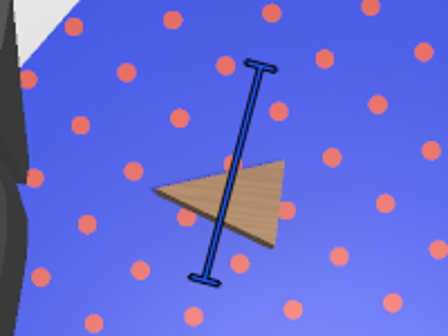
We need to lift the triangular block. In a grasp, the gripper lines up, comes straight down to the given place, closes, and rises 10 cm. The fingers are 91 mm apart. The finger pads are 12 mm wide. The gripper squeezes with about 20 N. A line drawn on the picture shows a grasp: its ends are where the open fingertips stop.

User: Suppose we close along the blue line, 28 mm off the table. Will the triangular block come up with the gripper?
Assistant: No.
